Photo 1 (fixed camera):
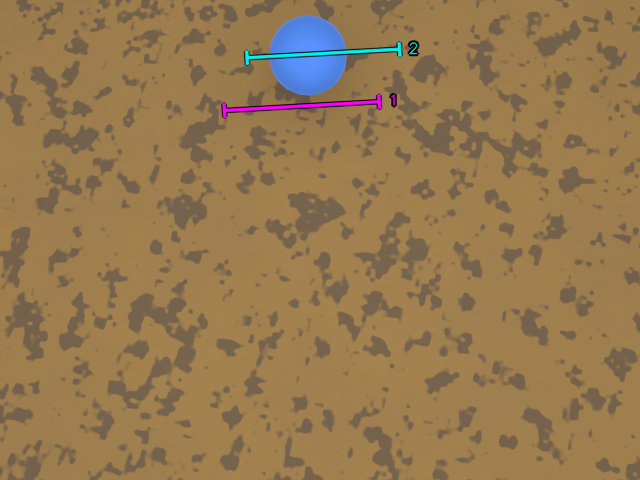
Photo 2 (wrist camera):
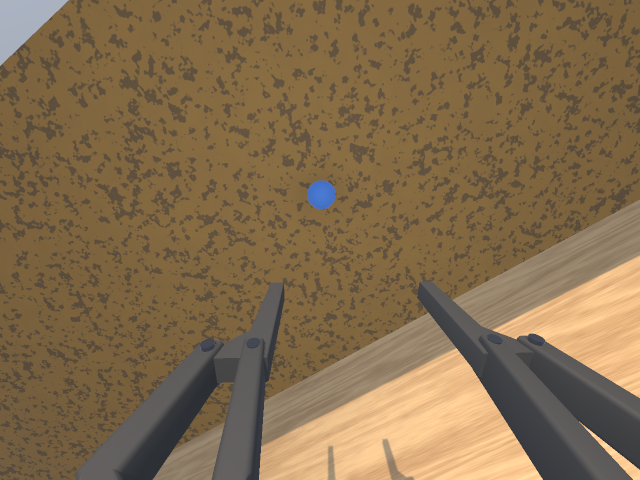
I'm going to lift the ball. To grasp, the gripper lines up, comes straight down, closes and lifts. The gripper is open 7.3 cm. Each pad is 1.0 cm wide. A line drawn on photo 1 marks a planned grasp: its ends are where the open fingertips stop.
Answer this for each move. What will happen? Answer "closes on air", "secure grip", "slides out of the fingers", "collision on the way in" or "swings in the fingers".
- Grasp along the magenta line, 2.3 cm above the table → closes on air
